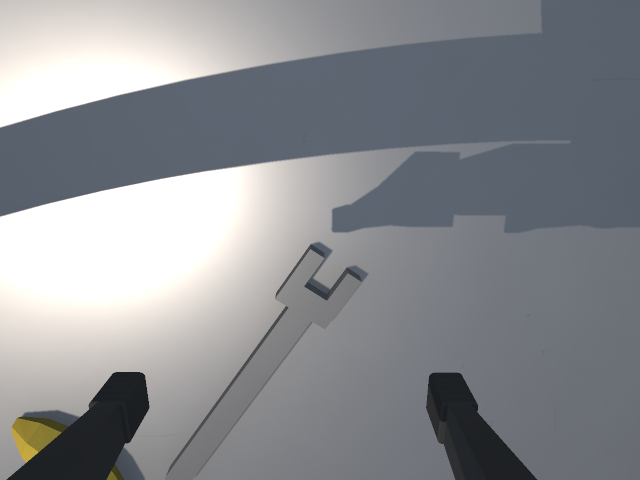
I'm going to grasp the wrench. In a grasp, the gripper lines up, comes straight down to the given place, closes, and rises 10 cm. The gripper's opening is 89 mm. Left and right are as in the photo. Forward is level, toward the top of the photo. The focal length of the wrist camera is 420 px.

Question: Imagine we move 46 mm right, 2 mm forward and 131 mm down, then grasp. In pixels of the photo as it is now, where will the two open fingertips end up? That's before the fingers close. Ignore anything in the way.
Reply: (306, 252) and (450, 253)

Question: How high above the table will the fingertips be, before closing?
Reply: 5 mm

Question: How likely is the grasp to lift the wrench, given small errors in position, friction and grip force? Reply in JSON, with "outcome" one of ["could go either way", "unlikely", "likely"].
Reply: {"outcome": "unlikely"}
